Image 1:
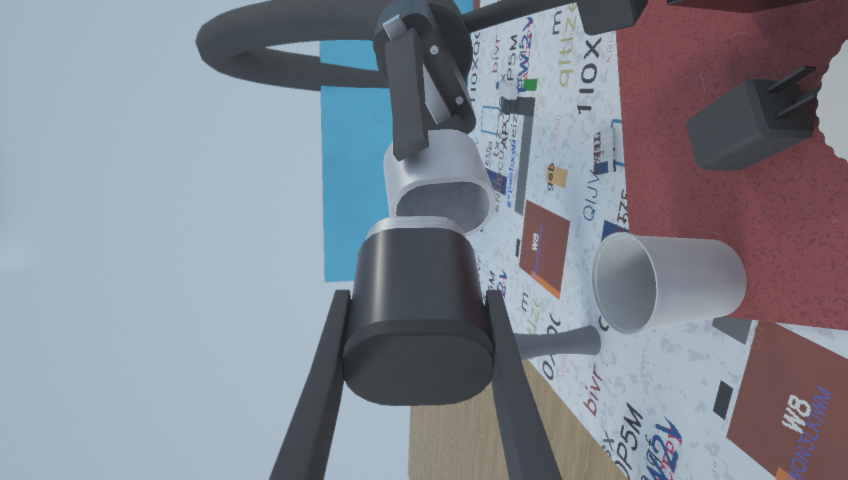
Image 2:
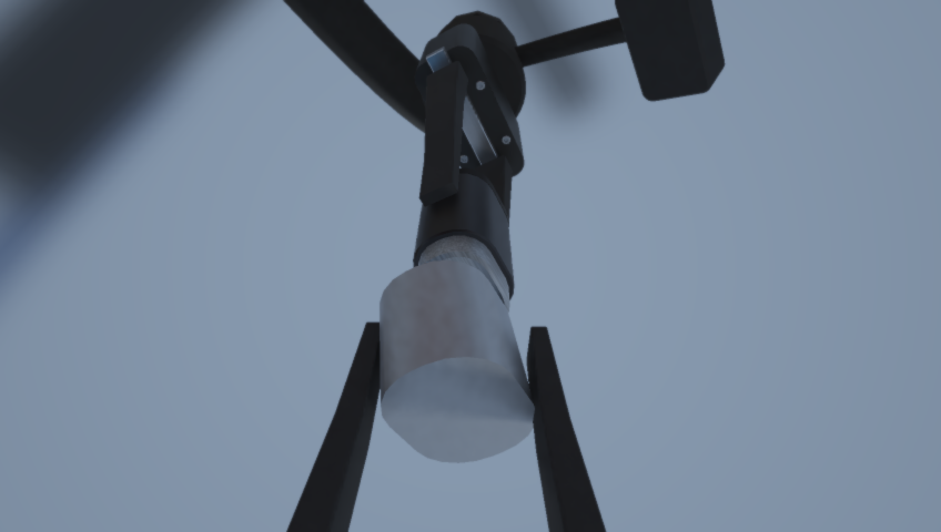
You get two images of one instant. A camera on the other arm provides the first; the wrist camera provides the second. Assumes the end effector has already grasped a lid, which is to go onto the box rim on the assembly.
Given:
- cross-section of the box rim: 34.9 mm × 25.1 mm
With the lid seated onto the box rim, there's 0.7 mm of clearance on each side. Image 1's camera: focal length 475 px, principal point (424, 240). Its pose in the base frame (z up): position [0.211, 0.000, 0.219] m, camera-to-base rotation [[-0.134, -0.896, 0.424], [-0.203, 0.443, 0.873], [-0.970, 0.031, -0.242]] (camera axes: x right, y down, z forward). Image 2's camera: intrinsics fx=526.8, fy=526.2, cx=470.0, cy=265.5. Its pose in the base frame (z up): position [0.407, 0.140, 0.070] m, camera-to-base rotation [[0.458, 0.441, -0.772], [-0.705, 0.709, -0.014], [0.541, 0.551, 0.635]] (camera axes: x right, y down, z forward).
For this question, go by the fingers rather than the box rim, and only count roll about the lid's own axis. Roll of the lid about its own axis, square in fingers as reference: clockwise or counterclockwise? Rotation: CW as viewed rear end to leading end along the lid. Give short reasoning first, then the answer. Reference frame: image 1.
Across its leading end, its midline runs from (389, 215) to (495, 206)
Square in the fingers, that would run from (396, 233) to (492, 187)
So it's rolled about 27° counterclockwise
=> counterclockwise
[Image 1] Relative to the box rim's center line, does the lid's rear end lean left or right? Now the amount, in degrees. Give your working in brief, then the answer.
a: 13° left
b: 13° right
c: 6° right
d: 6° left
Leading end at (443, 210)
30 mm back along its center line: (432, 166)
If it were straight, that would be at (439, 172)
The difference has a component of 7.0 px left
At about 2.32 px/mm, that's 7.0 / 2.32 = 3.0 mm
Its rear end leans asin(3.0 / 30) = 6° that way, so its leading end points right
=> d
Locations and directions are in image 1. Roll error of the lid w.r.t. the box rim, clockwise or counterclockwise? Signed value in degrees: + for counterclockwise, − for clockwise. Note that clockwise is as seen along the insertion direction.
-1
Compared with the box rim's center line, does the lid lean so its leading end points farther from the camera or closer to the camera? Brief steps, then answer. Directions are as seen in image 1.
Leading end at (443, 210)
30 mm back along its center line: (432, 166)
If it were straight, that would be at (439, 172)
The difference has a component of 7.3 px closer to the camera
At about 2.06 px/mm, that's 7.3 / 2.06 = 3.5 mm
Its rear end leans asin(3.5 / 30) = 7° that way, so its leading end points farther from the camera
=> farther
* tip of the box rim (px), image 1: (416, 246)
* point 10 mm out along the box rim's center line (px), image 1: (415, 229)
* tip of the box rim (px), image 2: (463, 295)
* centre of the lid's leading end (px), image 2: (447, 316)
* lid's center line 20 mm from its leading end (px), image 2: (455, 372)
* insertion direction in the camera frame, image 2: [0.01, -0.59, 0.80]
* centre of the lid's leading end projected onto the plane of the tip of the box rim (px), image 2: (450, 270)
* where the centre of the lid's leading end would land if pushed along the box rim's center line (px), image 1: (446, 244)
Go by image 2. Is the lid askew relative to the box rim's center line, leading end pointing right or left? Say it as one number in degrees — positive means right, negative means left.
-9
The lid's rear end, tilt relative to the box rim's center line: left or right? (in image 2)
right
